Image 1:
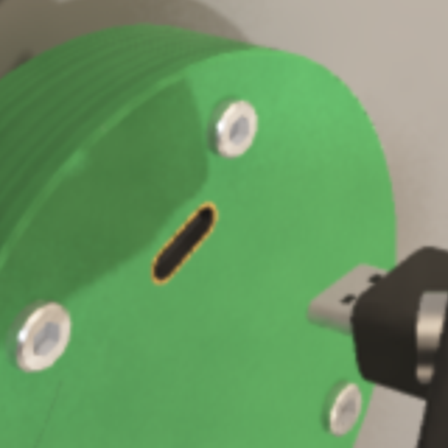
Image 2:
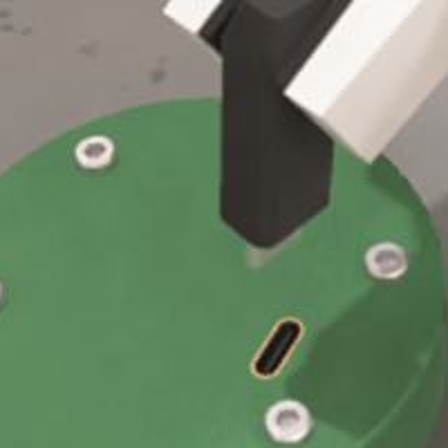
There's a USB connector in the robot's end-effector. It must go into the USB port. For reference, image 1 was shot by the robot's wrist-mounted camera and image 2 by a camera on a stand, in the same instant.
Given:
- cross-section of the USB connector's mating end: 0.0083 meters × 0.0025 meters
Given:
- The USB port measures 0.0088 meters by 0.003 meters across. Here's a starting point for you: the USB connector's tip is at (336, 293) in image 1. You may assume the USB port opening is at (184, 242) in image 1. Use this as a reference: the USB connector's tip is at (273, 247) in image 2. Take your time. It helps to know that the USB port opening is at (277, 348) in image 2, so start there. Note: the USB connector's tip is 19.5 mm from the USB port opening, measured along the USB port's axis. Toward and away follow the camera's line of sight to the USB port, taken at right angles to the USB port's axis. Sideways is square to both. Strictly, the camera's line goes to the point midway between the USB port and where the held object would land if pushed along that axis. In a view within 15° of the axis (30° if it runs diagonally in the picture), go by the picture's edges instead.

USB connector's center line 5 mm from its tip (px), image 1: (377, 305)
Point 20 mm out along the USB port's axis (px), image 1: (346, 293)
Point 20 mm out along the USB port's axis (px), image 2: (265, 247)
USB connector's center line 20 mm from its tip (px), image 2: (278, 133)
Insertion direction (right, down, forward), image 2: [0.02, 0.72, 0.69]
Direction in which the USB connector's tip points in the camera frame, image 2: [-0.09, 0.72, 0.69]
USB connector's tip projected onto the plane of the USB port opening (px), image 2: (284, 345)
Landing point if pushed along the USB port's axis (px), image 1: (178, 243)
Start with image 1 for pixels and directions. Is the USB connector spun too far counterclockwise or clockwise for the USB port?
Clockwise
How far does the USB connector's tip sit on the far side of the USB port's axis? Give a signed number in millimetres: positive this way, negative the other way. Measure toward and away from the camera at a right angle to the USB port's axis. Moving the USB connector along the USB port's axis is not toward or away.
-0.9
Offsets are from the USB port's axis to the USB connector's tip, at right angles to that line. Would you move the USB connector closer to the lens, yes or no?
No
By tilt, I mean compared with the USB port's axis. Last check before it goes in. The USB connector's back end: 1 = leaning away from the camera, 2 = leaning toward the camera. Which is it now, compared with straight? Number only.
2
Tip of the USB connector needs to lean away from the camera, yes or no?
No
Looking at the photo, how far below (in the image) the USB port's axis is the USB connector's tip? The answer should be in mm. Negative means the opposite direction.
0.2
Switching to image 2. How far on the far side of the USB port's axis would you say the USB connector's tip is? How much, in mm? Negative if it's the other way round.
0.2
